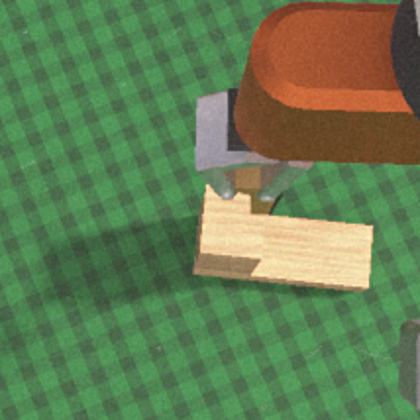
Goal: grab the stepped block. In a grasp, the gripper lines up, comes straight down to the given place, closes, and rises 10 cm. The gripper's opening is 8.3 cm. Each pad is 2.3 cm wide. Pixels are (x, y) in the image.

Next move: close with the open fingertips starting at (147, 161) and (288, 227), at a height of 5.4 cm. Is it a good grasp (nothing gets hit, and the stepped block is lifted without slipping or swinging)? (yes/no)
yes
